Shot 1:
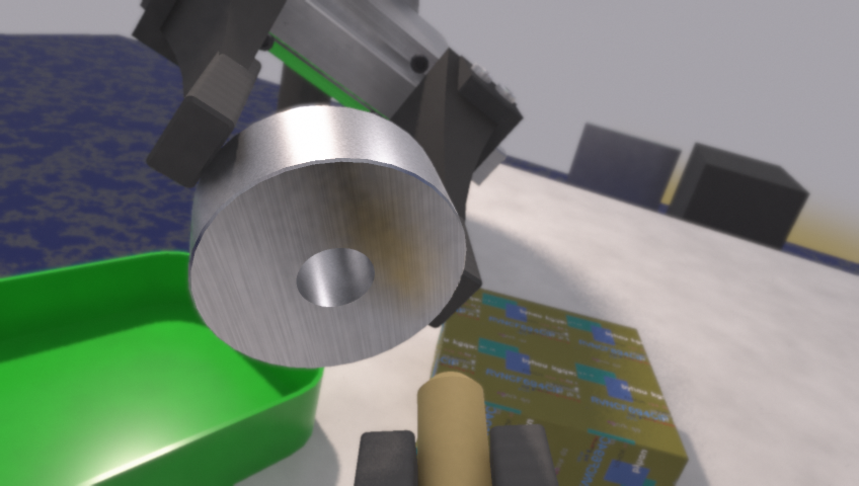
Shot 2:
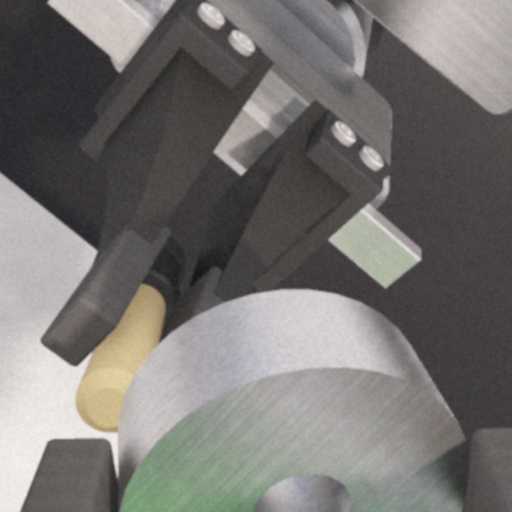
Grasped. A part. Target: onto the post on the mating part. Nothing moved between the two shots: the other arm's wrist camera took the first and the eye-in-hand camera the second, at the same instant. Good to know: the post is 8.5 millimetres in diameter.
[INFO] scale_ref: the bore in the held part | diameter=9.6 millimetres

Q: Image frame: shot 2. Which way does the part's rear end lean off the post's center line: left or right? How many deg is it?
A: right, 8.3°

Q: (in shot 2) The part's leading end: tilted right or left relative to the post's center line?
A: left

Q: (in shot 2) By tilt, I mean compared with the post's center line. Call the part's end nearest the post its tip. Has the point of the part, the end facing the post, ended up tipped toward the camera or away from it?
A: Toward the camera

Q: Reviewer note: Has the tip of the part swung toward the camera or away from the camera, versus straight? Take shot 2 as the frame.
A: The tip has swung 12.7° toward the camera.

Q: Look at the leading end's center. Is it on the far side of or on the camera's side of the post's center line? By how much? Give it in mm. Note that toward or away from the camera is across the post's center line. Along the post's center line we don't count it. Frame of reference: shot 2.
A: camera's side, 3.5 mm

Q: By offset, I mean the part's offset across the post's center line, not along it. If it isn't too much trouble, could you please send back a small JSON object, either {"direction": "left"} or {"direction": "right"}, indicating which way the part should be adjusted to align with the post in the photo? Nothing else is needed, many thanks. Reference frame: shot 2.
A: {"direction": "left"}

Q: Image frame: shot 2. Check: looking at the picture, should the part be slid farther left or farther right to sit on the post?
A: Farther left
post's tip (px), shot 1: x=449, y=382
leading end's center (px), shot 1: x=336, y=278
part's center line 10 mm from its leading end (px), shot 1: x=325, y=229
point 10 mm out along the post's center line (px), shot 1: x=446, y=319
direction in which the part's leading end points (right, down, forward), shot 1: [0.26, 0.62, -0.74]
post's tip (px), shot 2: x=109, y=407
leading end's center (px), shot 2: x=274, y=419
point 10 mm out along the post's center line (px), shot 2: x=94, y=454
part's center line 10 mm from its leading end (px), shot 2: x=295, y=491
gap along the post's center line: 7.0 mm
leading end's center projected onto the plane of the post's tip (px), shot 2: x=269, y=390
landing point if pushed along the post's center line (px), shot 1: x=330, y=325
